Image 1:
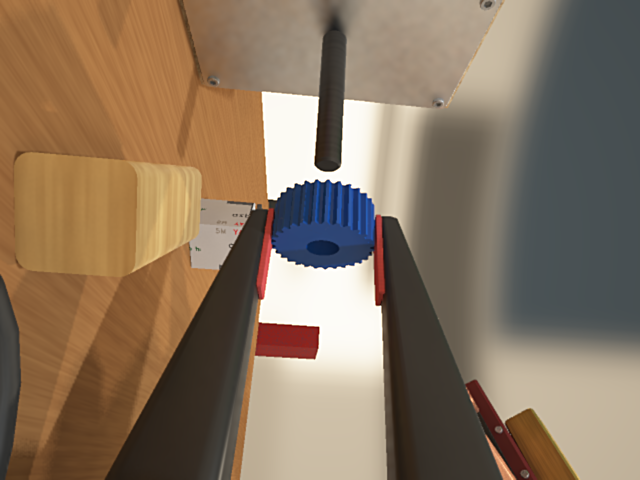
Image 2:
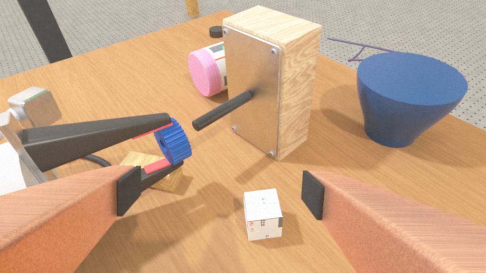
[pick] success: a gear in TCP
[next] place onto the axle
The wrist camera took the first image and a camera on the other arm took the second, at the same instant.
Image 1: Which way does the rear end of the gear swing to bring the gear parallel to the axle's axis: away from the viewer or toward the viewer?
Away

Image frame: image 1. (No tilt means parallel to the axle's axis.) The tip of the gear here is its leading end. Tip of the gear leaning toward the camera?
No

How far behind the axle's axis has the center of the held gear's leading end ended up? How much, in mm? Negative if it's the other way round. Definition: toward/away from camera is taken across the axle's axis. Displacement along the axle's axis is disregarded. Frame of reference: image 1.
+2.4

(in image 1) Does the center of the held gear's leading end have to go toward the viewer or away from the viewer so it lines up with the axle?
Toward
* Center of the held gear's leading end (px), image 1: (325, 208)
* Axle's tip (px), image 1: (327, 166)
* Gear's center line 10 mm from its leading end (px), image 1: (323, 232)
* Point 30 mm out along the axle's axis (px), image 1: (323, 242)
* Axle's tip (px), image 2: (194, 126)
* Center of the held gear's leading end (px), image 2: (181, 137)
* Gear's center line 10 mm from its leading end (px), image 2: (170, 142)
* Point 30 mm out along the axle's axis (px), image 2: (164, 144)
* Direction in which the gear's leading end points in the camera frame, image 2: [0.80, -0.44, 0.42]
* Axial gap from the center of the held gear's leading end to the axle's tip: 16.0 mm
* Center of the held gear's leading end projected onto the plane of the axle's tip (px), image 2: (196, 127)
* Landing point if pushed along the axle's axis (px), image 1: (327, 170)

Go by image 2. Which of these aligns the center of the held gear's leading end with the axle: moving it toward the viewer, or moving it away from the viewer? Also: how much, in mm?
Away, 1.8 mm
